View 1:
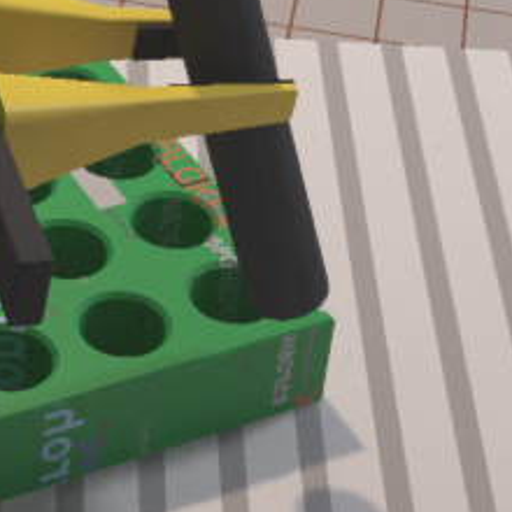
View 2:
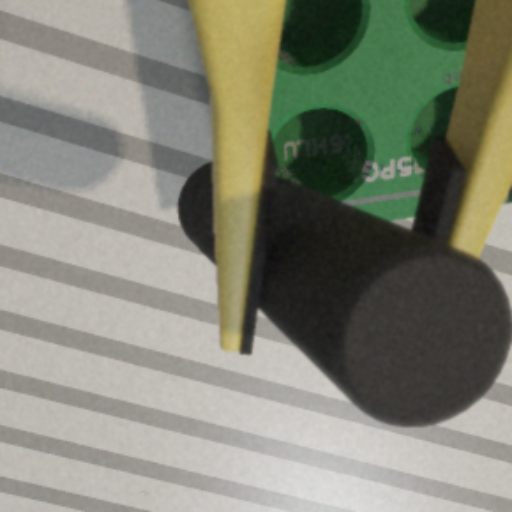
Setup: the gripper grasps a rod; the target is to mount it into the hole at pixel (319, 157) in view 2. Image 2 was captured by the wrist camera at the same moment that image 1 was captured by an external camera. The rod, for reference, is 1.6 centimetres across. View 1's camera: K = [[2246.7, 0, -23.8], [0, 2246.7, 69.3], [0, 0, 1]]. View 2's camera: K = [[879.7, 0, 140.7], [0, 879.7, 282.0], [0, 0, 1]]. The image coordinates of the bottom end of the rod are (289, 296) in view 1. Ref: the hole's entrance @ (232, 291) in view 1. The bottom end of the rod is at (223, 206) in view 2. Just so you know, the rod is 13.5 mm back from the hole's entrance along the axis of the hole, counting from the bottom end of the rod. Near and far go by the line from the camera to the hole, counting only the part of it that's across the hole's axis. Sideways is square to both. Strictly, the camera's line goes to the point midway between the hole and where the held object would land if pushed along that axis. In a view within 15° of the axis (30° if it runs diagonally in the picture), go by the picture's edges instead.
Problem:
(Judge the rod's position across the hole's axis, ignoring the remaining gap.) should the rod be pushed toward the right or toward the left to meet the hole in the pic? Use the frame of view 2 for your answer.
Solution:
toward the right
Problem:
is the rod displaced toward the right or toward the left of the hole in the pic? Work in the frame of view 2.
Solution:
toward the left
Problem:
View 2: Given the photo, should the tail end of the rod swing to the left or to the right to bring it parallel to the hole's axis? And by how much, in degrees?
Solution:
12 deg left
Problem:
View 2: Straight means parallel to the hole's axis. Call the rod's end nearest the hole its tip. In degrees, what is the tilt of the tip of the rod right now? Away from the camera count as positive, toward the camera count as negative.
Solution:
+13°
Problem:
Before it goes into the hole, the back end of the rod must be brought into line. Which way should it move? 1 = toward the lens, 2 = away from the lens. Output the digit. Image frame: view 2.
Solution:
2
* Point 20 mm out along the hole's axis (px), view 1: (243, 214)
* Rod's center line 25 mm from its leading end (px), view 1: (263, 195)
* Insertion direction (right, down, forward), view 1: [-0.04, 0.82, 0.57]
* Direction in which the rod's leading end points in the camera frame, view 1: [0.27, 0.81, 0.52]
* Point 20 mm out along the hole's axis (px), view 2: (342, 204)
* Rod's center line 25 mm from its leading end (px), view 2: (262, 232)
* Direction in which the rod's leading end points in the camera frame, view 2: [-0.13, -0.23, 0.97]
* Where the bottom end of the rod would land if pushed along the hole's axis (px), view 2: (216, 174)
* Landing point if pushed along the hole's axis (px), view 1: (281, 348)
